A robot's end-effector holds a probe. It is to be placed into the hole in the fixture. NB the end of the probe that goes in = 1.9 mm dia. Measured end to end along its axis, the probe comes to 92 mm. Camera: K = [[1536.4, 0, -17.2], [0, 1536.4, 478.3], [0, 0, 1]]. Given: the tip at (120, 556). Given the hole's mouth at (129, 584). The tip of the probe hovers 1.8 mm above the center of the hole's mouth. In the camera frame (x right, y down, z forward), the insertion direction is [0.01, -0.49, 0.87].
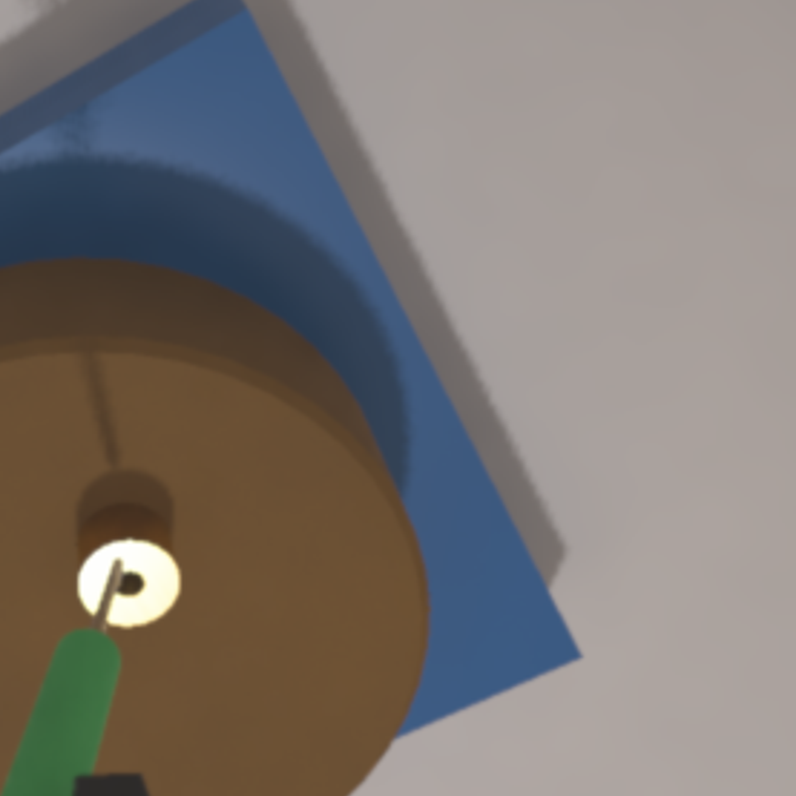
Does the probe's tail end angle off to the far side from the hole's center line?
no
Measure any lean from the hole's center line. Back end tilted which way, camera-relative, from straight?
Toward the camera.
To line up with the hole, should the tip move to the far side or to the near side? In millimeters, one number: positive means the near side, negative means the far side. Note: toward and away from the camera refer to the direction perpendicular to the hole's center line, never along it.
-5.7
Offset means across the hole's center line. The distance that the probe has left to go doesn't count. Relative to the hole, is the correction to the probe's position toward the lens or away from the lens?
Away from the lens
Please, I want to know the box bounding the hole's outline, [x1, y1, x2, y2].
[113, 570, 145, 597]
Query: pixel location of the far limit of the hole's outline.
(130, 597)
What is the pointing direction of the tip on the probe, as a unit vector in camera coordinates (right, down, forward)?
[0.19, -0.28, 0.94]
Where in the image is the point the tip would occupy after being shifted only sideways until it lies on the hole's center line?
(130, 591)
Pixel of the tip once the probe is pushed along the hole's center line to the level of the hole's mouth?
(119, 549)
